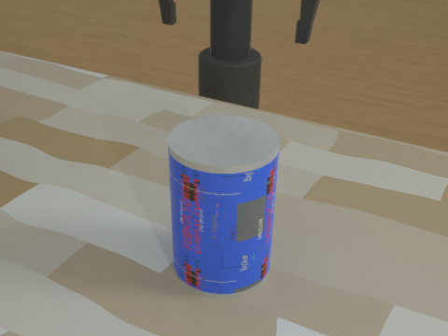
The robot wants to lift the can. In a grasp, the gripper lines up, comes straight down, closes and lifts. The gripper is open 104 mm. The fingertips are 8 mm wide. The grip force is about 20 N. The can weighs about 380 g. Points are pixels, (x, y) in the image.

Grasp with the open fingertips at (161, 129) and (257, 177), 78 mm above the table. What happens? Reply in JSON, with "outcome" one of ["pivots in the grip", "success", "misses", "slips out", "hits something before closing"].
{"outcome": "hits something before closing"}
